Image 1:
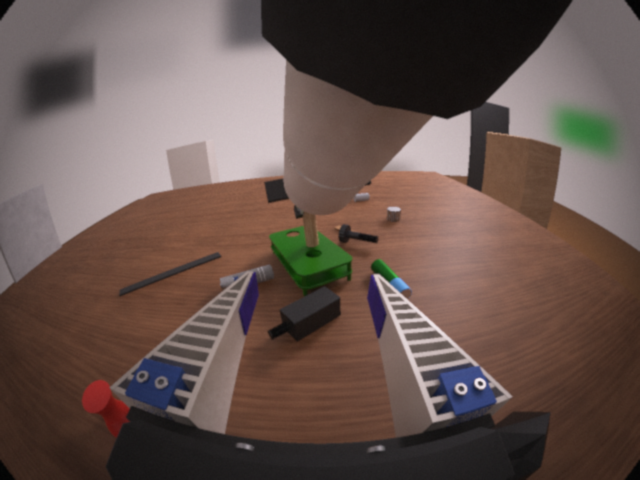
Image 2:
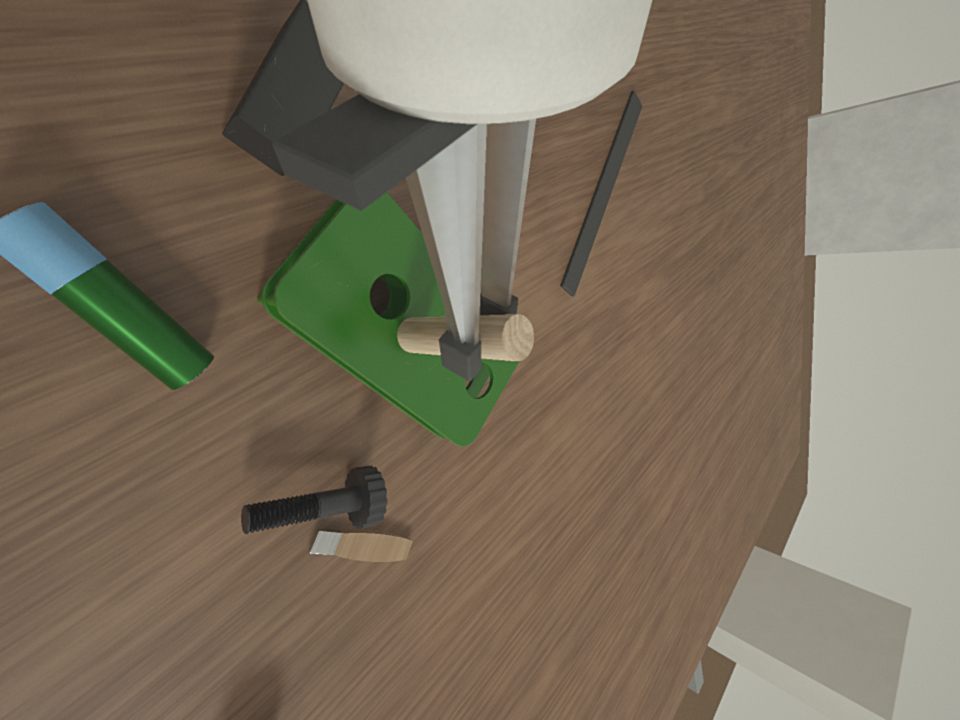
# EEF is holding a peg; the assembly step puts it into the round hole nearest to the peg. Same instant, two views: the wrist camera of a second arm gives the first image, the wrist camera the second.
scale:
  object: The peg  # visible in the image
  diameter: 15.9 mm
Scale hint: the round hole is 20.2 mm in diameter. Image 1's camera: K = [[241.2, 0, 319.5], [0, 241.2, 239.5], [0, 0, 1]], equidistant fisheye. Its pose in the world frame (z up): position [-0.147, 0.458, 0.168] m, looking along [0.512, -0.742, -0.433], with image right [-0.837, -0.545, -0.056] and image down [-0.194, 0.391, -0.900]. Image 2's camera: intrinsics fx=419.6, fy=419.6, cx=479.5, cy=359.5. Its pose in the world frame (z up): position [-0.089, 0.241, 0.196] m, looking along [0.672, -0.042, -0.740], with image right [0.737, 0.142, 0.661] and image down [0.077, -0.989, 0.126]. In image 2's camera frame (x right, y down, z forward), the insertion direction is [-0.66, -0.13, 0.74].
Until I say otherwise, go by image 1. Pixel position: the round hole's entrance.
[313, 253]
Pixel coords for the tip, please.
[312, 243]
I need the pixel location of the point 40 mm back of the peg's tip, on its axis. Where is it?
[308, 214]
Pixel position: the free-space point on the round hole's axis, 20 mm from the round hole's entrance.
[312, 238]
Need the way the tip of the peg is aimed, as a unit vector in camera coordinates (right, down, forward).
[0.09, 0.87, 0.48]
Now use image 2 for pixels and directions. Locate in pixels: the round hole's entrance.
[390, 296]
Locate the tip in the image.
[412, 335]
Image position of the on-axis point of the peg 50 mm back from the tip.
[487, 337]
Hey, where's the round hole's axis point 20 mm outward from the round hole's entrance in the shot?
[415, 297]
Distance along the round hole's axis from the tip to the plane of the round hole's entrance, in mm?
3.2 mm
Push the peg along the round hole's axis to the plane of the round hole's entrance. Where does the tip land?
[408, 334]
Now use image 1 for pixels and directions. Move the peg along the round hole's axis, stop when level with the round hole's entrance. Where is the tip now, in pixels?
[312, 246]
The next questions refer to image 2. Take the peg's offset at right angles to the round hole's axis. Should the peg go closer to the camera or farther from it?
Closer
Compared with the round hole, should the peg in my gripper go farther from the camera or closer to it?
It should go closer to the camera.
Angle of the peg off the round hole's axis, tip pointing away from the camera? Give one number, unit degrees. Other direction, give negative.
-0.2
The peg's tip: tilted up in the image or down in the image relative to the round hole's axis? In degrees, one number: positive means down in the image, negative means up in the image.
4.0
